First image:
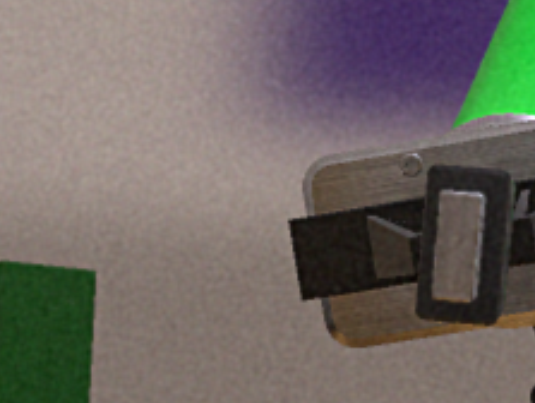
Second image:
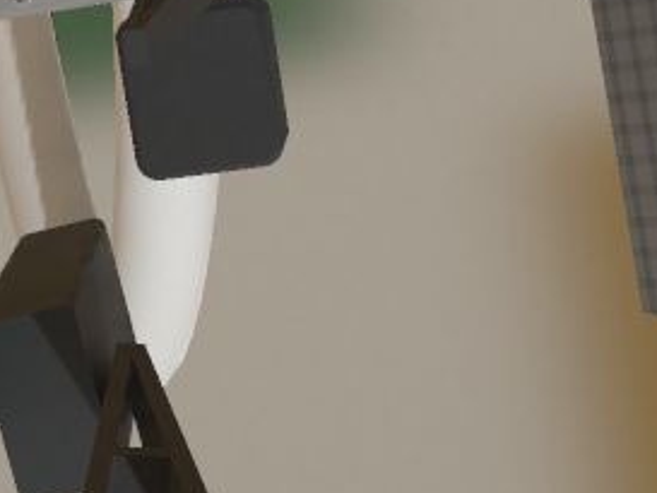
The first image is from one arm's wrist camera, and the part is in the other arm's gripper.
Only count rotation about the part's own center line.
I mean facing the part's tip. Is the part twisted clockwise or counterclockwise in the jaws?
Clockwise
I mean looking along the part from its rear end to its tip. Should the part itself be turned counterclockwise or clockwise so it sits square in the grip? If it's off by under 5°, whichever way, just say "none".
Clockwise
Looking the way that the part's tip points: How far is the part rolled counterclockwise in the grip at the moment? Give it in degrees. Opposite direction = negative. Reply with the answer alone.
14.5
